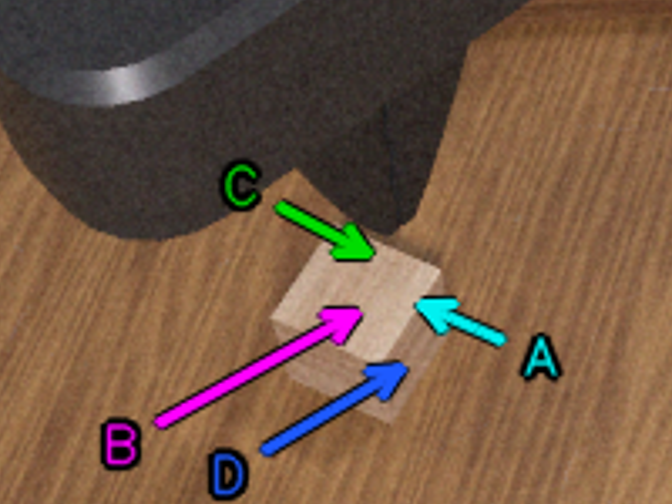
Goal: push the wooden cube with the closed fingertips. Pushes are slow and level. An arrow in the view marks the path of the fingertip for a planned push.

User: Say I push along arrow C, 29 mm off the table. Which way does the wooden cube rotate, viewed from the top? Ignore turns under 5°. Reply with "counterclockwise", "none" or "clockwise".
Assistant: clockwise
